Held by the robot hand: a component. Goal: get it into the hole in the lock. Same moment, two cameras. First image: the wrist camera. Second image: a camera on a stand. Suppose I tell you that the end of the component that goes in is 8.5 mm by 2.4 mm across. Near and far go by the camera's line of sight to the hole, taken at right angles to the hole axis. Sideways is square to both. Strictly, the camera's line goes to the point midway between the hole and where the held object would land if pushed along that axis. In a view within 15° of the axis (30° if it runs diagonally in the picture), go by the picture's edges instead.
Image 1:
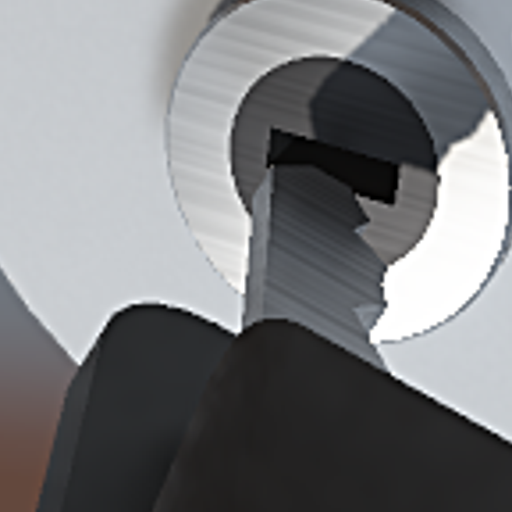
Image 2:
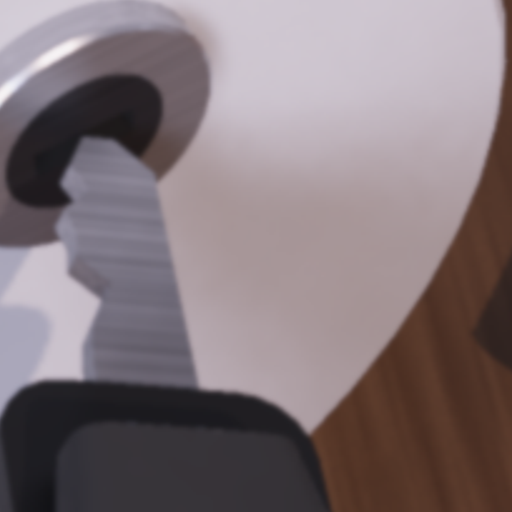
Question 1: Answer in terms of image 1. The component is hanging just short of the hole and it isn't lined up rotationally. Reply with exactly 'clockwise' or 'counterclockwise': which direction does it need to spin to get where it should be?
counterclockwise

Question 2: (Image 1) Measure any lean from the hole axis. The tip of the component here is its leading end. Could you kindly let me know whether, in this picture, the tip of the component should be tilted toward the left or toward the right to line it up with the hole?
The tip should be tilted toward the right.

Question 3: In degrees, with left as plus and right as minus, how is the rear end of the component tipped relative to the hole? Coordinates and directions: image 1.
-18°

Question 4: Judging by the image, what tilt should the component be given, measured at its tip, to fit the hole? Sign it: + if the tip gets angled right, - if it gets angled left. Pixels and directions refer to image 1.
18°

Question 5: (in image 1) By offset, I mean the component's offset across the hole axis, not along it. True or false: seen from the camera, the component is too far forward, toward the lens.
False
